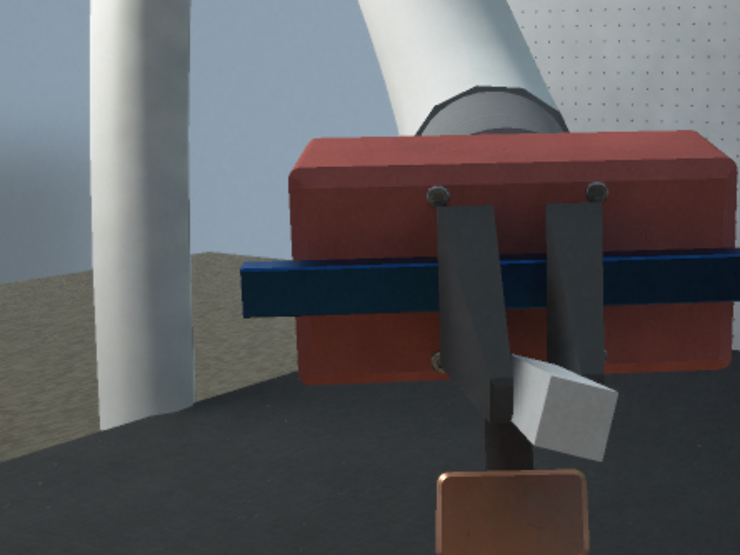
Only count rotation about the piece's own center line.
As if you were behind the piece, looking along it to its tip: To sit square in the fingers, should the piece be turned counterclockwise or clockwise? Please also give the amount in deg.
clockwise, 16°

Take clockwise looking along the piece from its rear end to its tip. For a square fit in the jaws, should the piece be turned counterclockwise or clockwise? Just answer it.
clockwise
